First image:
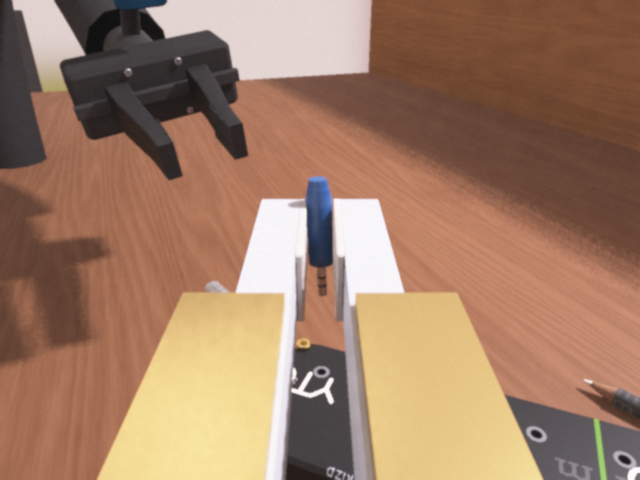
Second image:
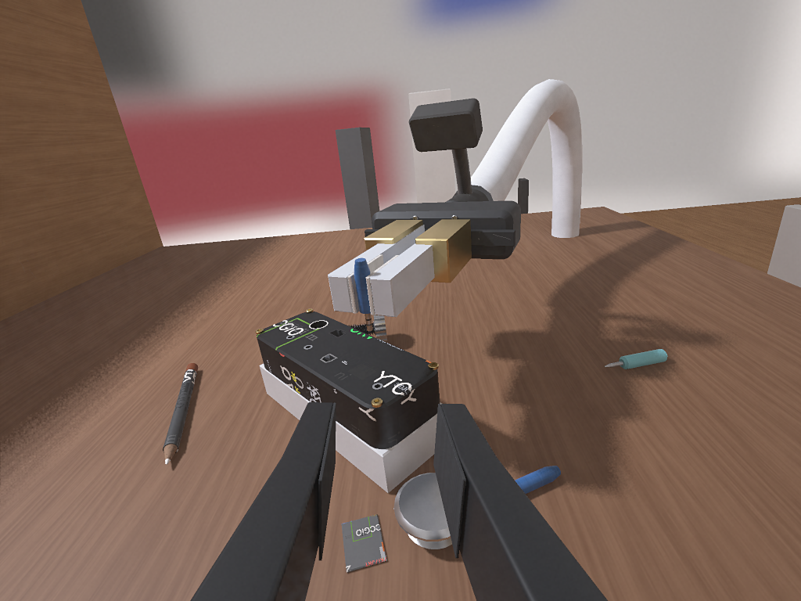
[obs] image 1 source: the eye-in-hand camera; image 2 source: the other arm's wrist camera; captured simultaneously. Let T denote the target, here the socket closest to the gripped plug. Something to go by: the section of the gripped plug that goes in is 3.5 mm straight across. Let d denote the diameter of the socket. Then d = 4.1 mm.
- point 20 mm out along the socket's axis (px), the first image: [321, 333]
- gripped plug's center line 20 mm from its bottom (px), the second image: [366, 301]
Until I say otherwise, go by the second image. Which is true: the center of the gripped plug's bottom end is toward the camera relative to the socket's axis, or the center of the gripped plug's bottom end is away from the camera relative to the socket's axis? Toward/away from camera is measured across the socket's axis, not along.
away
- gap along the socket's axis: 40 mm
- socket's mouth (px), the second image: [377, 386]
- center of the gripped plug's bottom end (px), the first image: [322, 294]
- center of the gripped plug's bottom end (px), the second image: [370, 330]
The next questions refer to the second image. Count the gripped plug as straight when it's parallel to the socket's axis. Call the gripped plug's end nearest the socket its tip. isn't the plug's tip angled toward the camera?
no
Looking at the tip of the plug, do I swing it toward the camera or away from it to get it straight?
Toward
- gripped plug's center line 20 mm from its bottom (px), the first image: [320, 247]
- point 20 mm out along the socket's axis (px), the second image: [373, 359]
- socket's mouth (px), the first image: [321, 371]
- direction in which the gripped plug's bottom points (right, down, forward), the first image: [0.04, 0.91, 0.40]
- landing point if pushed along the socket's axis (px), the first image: [322, 374]
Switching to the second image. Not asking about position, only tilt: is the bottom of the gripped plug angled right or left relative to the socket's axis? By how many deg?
0°
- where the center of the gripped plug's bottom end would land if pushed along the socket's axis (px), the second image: [377, 384]
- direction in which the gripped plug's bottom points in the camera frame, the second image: [0.08, 0.89, 0.45]
